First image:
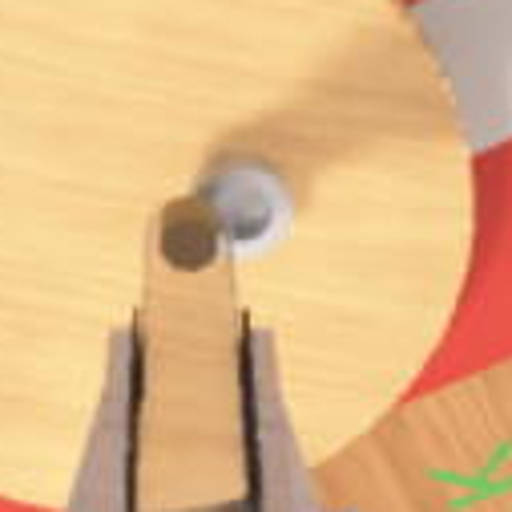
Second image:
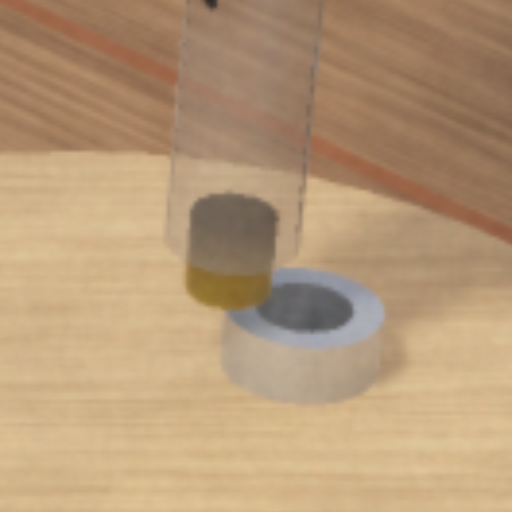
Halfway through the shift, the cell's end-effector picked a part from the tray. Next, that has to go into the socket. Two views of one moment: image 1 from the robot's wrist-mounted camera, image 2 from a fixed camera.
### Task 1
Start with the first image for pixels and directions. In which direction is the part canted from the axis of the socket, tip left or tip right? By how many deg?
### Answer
0°
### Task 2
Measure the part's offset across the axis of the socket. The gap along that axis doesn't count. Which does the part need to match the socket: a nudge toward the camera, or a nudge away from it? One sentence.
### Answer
It needs a nudge away from the camera.
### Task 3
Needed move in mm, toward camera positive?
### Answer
-1.1 mm
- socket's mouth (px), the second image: (304, 307)
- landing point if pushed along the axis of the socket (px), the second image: (225, 313)
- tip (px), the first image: (188, 219)
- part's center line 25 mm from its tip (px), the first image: (189, 309)
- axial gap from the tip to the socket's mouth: 2.6 mm
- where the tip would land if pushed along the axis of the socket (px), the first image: (188, 210)
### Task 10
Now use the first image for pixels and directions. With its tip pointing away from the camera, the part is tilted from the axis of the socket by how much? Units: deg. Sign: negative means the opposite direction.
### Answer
0
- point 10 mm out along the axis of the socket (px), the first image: (244, 247)
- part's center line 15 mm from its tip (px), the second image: (240, 150)
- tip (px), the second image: (227, 289)
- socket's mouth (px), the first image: (241, 214)
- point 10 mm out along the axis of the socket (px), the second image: (313, 215)
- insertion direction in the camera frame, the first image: [0.00, -0.53, 0.85]
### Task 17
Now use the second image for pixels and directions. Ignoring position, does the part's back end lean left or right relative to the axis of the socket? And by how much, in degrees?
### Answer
0°
